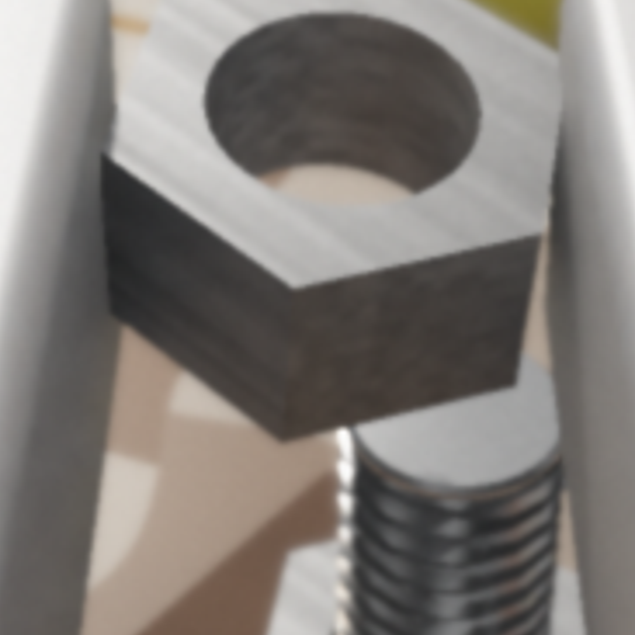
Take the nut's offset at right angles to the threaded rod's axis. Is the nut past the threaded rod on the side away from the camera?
No

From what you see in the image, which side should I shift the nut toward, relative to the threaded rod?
The right

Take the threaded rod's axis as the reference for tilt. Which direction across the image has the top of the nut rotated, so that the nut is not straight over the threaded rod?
Right

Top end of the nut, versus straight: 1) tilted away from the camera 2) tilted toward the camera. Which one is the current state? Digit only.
2

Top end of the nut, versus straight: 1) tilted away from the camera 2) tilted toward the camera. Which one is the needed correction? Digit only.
1

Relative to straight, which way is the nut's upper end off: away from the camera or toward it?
Its upper end is off toward the camera.
